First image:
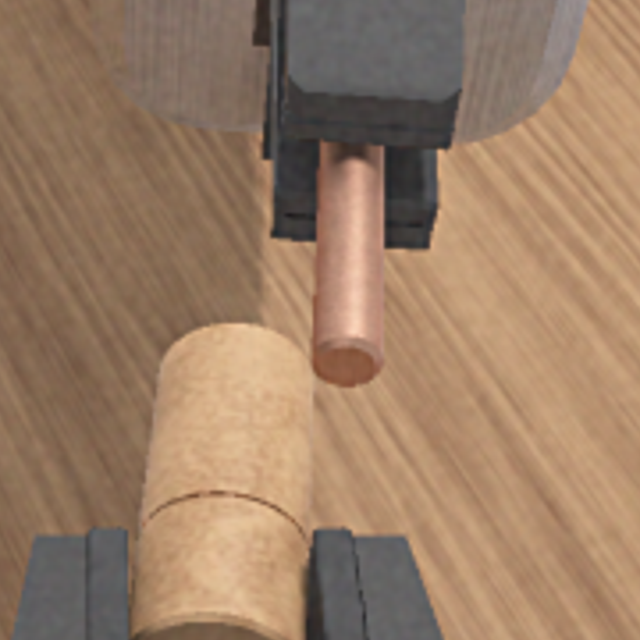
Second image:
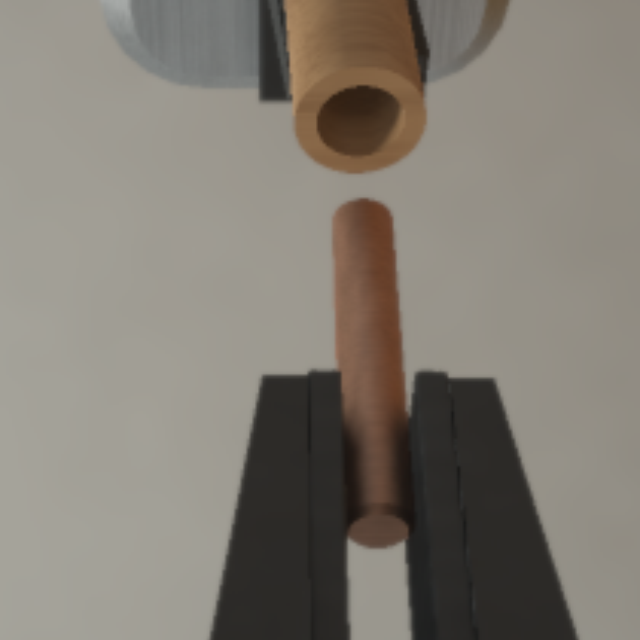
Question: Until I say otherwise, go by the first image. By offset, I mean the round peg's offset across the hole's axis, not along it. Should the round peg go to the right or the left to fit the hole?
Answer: It should go to the left.
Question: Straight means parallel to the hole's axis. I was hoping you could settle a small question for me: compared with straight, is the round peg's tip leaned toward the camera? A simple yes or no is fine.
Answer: No
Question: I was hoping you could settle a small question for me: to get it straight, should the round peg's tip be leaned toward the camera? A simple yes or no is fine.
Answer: Yes
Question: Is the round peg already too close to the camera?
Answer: No
